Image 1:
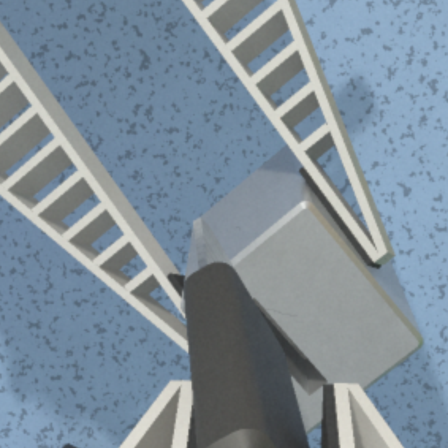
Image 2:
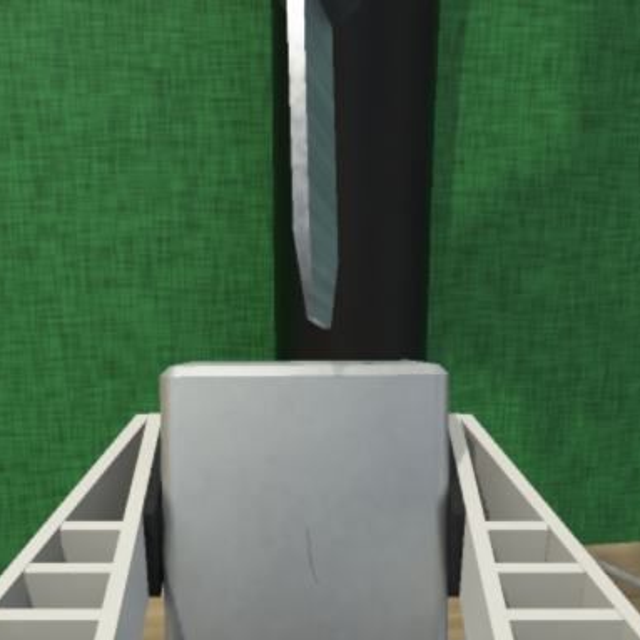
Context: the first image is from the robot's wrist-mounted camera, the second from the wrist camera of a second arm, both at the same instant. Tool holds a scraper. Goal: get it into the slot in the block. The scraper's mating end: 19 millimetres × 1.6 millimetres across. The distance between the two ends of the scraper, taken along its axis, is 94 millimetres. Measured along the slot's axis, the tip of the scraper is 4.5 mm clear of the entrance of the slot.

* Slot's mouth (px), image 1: (282, 347)
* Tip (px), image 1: (221, 250)
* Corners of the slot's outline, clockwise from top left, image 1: (235, 312), (254, 297), (328, 381), (309, 396)
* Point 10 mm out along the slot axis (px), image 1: (284, 365)
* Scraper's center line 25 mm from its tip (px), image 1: (230, 299)
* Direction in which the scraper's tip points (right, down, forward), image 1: [-0.11, -0.45, 0.88]
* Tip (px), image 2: (319, 323)
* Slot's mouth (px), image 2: (349, 362)
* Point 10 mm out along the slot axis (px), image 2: (348, 281)
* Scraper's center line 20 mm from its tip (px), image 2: (314, 133)
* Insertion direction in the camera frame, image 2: [0.01, 0.99, 0.11]
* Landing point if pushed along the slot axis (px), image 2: (319, 366)
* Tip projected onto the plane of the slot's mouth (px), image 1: (221, 244)
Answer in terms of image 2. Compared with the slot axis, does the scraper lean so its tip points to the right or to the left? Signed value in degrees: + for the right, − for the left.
1
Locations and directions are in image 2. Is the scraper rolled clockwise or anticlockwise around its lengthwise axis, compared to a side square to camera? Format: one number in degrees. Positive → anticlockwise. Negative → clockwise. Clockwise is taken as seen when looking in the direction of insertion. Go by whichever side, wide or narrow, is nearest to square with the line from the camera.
-9
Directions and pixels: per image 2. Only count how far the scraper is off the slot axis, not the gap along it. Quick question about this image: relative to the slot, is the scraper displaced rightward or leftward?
It's displaced leftward.
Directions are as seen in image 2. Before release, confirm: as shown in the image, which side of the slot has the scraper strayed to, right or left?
Left
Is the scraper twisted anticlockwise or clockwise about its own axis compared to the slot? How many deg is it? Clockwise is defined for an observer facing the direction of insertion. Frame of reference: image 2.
Clockwise, 11 degrees
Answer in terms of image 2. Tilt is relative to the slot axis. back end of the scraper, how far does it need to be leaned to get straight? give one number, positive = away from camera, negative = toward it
-5°
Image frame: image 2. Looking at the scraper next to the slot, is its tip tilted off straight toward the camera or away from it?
Its tip is tilted off toward the camera.
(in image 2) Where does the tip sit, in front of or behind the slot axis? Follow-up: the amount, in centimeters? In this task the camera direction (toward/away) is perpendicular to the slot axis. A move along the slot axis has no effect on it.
In front, 2.29 cm
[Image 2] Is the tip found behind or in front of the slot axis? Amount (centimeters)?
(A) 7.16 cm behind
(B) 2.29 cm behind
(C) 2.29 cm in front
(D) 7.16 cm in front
C
